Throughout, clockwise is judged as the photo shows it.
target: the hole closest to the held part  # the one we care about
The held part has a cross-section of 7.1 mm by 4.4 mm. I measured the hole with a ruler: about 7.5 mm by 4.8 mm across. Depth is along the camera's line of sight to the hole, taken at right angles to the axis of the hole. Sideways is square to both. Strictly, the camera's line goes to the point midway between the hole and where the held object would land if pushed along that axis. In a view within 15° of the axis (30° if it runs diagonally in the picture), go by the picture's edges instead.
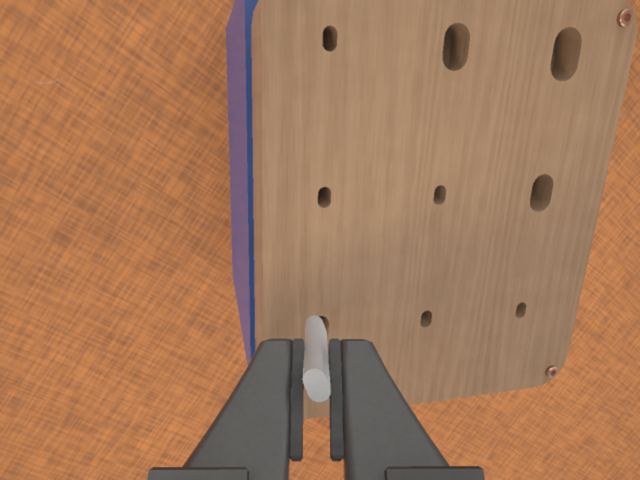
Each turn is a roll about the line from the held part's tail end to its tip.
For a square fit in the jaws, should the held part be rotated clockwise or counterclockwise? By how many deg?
20.9° clockwise
